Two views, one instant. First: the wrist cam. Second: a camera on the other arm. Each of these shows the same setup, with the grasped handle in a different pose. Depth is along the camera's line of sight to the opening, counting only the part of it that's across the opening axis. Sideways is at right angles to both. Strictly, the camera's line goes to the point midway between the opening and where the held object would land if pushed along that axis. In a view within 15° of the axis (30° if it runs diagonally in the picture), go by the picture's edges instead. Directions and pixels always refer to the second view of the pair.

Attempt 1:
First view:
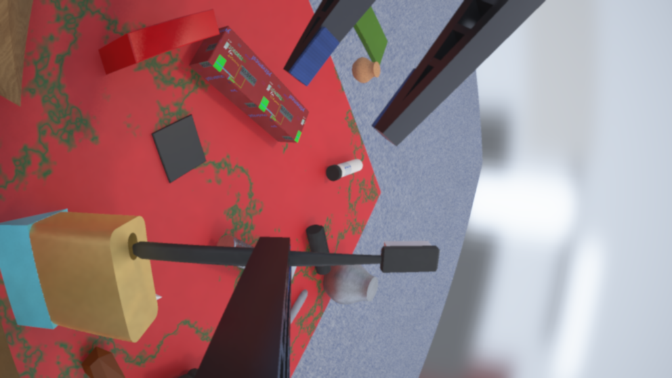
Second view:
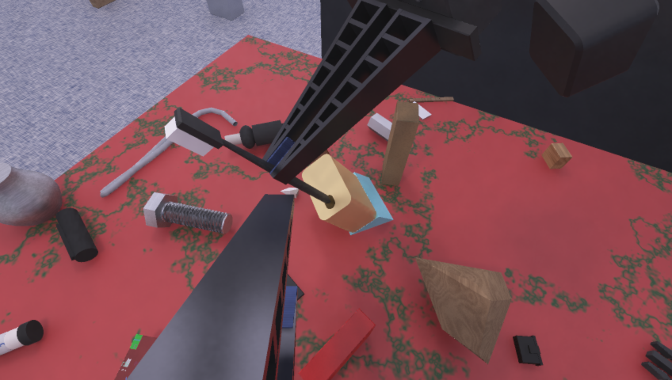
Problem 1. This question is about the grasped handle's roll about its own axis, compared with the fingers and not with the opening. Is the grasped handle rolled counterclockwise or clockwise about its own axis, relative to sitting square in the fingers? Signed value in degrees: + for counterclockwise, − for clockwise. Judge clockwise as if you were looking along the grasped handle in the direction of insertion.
-16
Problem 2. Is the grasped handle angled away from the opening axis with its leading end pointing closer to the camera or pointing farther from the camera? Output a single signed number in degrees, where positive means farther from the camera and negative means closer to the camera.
0
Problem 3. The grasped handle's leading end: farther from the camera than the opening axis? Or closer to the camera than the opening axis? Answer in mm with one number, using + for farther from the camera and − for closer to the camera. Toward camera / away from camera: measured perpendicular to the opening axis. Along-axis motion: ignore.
1.3
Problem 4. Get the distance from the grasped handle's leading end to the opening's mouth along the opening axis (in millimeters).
0.2 mm

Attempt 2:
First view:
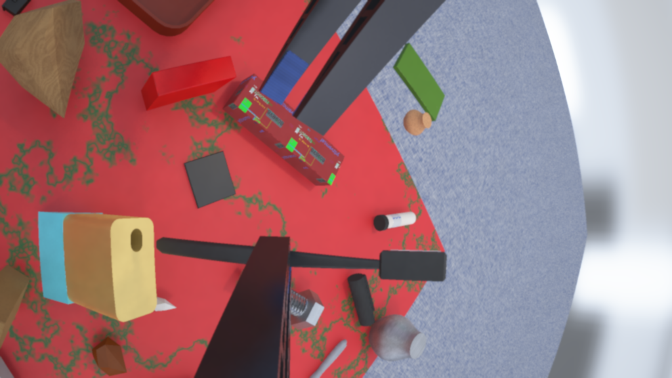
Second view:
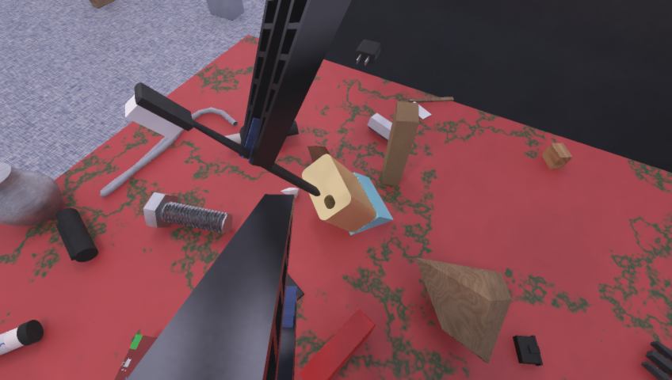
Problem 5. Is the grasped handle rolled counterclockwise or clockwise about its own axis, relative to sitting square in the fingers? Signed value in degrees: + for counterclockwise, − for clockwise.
-27
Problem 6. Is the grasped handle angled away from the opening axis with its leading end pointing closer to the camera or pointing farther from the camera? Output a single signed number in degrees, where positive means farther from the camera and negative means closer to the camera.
0
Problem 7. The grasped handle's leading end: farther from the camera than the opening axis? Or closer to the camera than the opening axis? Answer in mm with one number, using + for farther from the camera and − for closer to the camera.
-0.7
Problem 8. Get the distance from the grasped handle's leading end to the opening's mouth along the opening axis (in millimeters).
19.7 mm

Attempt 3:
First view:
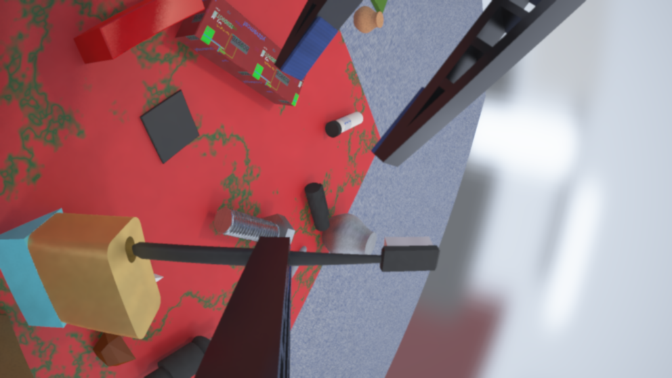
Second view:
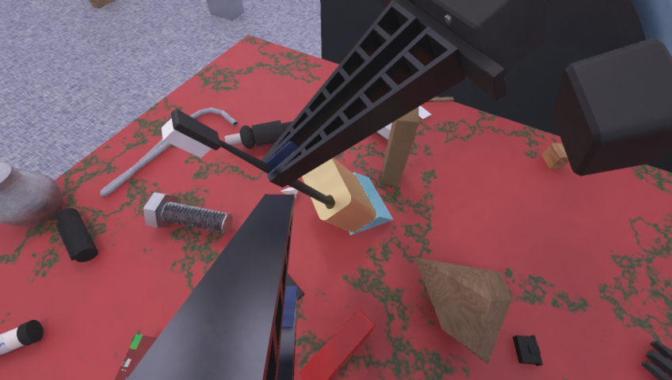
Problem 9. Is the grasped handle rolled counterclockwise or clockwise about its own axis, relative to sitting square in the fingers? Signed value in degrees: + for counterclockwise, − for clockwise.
-4
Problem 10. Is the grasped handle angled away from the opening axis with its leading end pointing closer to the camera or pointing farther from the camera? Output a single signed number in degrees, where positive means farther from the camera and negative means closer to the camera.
0
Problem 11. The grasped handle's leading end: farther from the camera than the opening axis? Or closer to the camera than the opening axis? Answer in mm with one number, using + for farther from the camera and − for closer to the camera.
0.1
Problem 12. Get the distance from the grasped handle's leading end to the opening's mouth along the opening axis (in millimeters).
1.6 mm

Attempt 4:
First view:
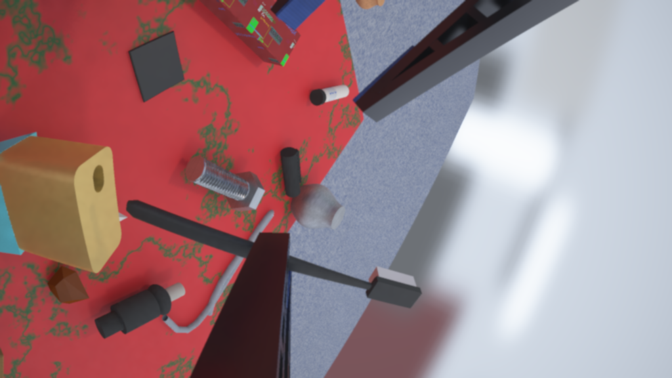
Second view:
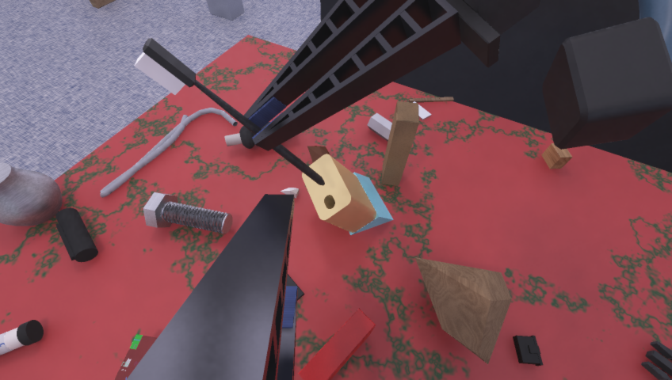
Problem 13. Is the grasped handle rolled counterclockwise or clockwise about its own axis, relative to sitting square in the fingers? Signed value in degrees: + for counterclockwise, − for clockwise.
0
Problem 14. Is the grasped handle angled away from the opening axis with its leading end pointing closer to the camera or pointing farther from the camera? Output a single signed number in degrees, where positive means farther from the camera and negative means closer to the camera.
-11
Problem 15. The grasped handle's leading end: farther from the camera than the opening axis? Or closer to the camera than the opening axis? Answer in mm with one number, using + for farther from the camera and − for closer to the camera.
-0.4
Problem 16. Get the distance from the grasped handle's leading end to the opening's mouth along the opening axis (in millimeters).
20.8 mm

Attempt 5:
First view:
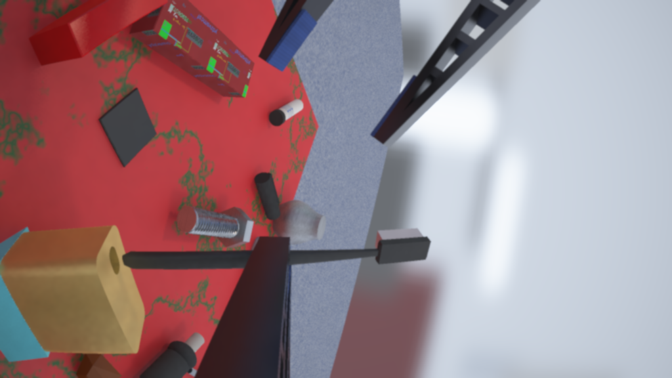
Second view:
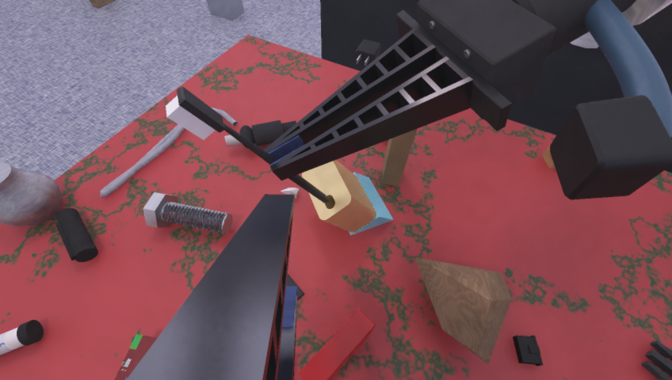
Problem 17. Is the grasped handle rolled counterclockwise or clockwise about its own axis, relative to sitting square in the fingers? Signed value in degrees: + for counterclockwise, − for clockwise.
0
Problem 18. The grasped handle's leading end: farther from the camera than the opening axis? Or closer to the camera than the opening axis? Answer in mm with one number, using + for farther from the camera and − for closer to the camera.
0.0
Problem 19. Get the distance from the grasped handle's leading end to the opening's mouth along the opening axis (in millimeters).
4.7 mm
